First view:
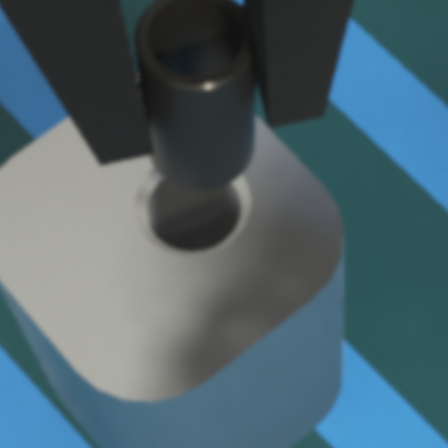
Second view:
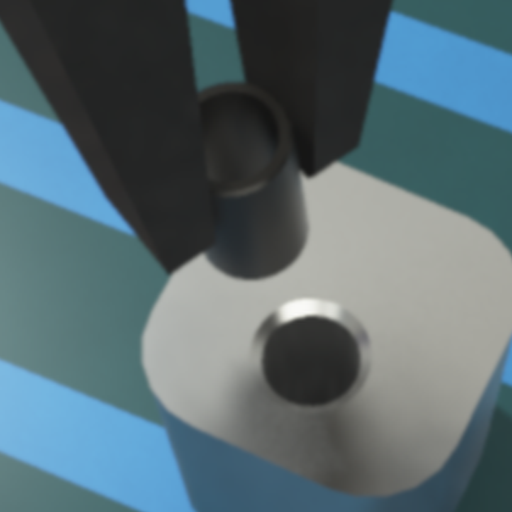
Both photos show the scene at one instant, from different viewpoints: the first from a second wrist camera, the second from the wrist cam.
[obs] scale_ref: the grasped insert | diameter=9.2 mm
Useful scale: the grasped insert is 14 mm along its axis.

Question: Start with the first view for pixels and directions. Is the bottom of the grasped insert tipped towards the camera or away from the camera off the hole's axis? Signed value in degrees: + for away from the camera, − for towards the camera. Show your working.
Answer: Bottom at (200, 142)
10 mm back along its center line: (197, 70)
If it were straight, that would be at (188, 72)
The difference has a component of 0.8 px away from the camera
At about 11.09 px/mm, that's 0.8 / 11.09 = 0.1 mm
Its back end leans asin(0.1 / 10) = 1° that way, so its bottom points towards the camera
So: -1
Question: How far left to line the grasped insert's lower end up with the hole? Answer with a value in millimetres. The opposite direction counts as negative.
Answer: 1.7
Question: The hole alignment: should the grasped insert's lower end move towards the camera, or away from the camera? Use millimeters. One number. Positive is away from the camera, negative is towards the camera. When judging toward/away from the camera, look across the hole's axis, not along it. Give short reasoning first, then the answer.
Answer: The first view: bottom at (200, 142), hole at (192, 204)
The second view: bottom at (253, 228), hole at (310, 355)
Let g be the gap along the axis, d the offset away from the first view's camera, and s the offset to the right in the first view
s ≈ 1.7 mm
In the first view it looks 4.8 mm out along the axis: 0.5 g + 0.87 d - 0.01 s = 4.8
In the second view it looks 10.5 mm out along the axis: 0.41 g - 0.78 d - 0.48 s = 10.5
Solving: g = 18.2 mm, d = -4.9 mm
So: 4.9
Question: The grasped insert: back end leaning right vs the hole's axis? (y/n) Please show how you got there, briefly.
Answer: Bottom at (200, 142)
10 mm back along its center line: (197, 70)
If it were straight, that would be at (188, 72)
The difference has a component of 9.2 px right
At about 12.95 px/mm, that's 9.2 / 12.95 = 0.7 mm
Its back end leans asin(0.7 / 10) = 4° that way, so its bottom points left
So: Yes
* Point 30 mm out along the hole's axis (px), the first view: (153, 10)
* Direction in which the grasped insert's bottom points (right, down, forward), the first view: [-0.03, 0.33, 0.94]
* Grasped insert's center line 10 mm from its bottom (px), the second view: (237, 166)
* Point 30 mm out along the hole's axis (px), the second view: (300, 184)
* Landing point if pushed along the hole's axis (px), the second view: (265, 326)
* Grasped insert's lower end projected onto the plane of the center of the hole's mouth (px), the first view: (218, 244)
